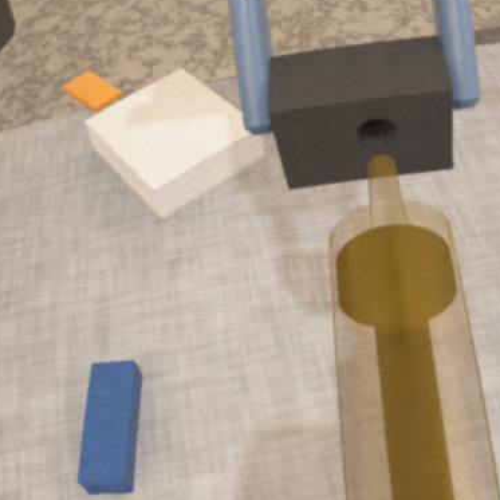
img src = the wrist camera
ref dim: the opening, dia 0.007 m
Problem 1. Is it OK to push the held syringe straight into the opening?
Yes. It's lined up and straight, so guide it straight in.
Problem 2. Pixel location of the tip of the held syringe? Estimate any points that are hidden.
(381, 164)
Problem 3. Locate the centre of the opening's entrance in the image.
(376, 133)
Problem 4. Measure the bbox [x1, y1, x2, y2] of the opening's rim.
[356, 118, 397, 148]
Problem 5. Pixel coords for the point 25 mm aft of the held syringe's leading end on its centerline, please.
(396, 289)
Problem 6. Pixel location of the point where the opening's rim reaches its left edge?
(356, 136)
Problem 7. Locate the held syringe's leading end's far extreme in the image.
(382, 174)
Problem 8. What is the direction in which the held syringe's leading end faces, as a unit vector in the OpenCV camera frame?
[-0.10, -0.85, 0.51]
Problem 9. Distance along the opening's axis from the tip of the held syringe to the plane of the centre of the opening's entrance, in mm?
7.9 mm
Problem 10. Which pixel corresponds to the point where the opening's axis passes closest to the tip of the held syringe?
(380, 165)
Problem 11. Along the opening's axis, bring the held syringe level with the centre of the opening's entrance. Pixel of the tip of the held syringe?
(377, 132)
